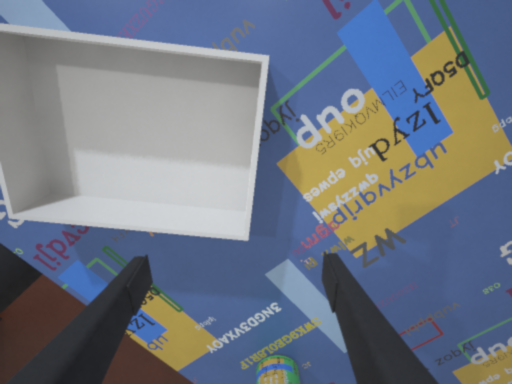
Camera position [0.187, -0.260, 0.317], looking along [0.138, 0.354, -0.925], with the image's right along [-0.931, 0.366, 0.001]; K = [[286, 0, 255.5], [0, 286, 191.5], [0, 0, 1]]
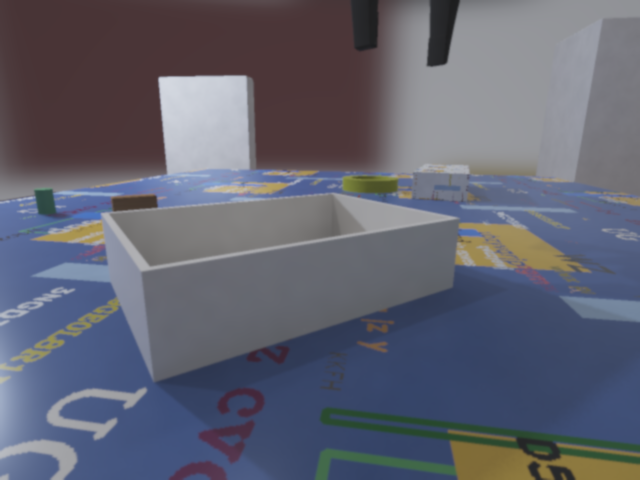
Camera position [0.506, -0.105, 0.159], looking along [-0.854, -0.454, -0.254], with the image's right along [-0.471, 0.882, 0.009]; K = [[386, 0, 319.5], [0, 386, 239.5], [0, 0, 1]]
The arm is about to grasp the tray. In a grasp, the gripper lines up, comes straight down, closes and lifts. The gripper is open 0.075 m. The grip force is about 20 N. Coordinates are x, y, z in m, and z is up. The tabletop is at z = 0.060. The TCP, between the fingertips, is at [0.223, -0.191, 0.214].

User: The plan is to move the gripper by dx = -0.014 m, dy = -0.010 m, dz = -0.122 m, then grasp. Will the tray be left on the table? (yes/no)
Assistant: no

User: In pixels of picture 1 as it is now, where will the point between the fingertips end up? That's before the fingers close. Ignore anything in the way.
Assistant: [256, 159]
